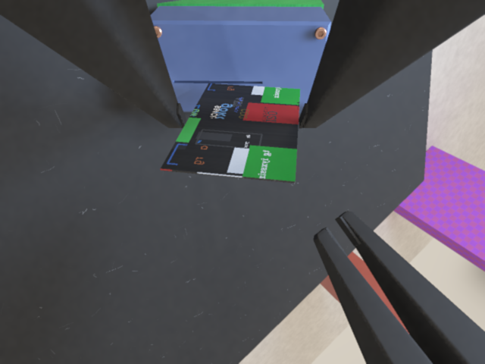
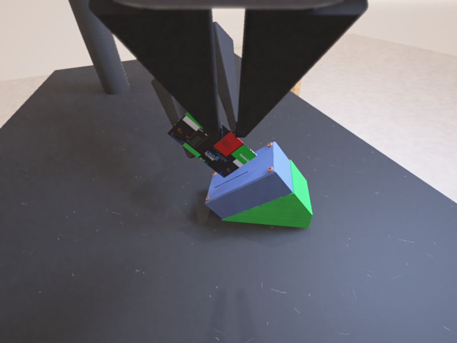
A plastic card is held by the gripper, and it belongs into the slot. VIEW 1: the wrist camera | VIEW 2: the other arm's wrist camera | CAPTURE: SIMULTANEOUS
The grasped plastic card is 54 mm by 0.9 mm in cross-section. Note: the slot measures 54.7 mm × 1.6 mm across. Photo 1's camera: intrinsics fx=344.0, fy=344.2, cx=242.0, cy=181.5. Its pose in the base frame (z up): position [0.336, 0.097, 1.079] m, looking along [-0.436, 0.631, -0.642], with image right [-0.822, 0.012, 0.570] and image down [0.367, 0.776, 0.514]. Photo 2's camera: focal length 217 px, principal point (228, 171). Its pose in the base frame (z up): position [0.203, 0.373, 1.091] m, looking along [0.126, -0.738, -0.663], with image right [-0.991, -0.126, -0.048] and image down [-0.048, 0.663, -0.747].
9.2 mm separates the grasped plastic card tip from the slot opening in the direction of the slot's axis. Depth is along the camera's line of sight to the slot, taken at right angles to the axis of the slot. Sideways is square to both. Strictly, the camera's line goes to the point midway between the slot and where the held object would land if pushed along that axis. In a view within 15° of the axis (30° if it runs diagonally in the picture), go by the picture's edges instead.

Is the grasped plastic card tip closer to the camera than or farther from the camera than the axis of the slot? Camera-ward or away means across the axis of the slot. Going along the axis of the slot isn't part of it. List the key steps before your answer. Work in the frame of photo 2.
Photo 2: tip at (239, 167), slot at (230, 180)
Photo 1: tip at (253, 86), slot at (217, 82)
Let g be the gap along the axis, d the offset away from photo 2's camera, and s the offset to the right in photo 2
s ≈ 19.1 mm
In photo 2 it looks 2.4 mm out along the axis: 0.88 g + 0.48 d - 0.02 s = 2.4
In photo 1 it looks -2.5 mm out along the axis: 0.39 g - 0.62 d - 0.68 s = -2.5
Solving: g = 9.2 mm, d = -11.1 mm
Answer: Closer

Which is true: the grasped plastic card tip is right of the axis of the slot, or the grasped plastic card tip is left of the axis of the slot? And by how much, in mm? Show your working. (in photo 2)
Tip at (239, 167), slot at (230, 180)
Gap along the axis ≈ 9.2 mm
Pushed straight in, it lands at (244, 172)
Its miss has a component of 15.6 px right
Scale that way ≈ 0.82 px/mm
Offset = 15.6 / 0.82 = 19.0 mm
Answer: 19.0 mm right

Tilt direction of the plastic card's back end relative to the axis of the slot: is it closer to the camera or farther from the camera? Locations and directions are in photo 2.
Farther

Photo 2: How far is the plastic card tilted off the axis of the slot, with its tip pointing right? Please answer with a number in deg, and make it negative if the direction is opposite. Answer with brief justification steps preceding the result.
Tip at (239, 167)
50 mm back along its center line: (207, 140)
If it were straight, that would be at (211, 137)
The difference has a component of 5.0 px left
At about 0.93 px/mm, that's 5.0 / 0.93 = 5.4 mm
Its back end leans asin(5.4 / 50) = 6° that way, so its tip points right
Answer: 6
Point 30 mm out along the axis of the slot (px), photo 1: (213, 104)
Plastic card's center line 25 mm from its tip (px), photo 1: (247, 105)
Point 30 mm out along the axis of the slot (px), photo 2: (214, 164)
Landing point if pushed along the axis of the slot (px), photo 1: (253, 80)

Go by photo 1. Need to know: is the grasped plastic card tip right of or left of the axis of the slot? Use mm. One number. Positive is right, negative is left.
21.6

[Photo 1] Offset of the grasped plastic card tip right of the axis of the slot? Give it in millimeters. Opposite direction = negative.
21.6
